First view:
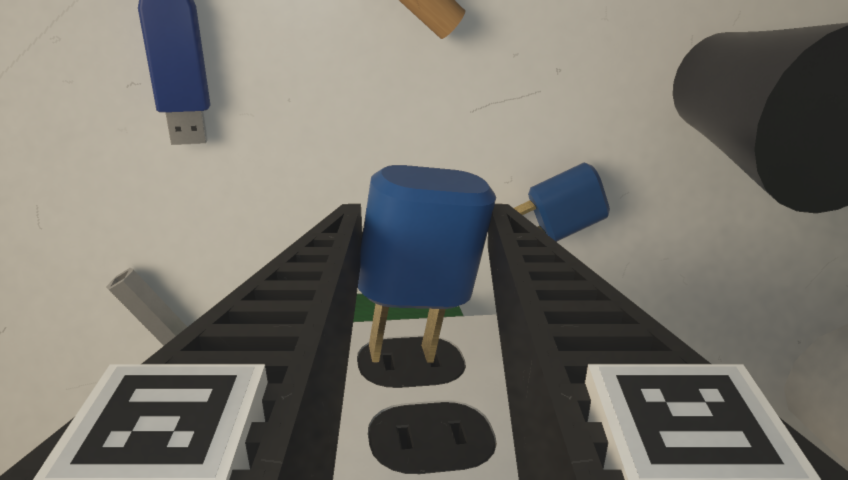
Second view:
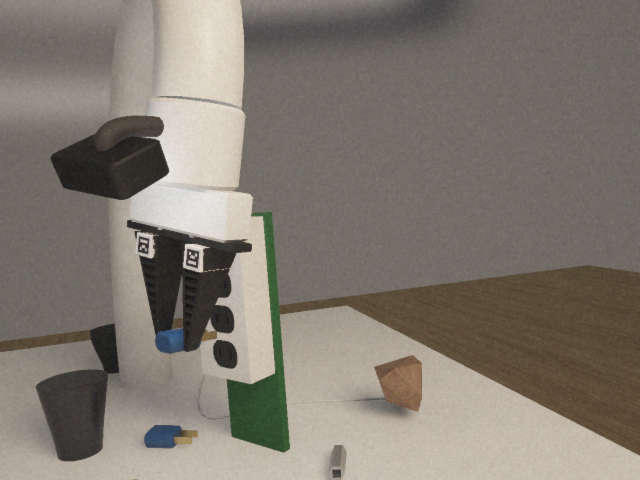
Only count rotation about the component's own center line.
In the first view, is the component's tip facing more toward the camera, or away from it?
away
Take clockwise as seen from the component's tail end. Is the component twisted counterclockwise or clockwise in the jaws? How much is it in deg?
counterclockwise, 11.9°
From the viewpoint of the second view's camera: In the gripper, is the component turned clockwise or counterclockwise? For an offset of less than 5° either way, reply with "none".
counterclockwise
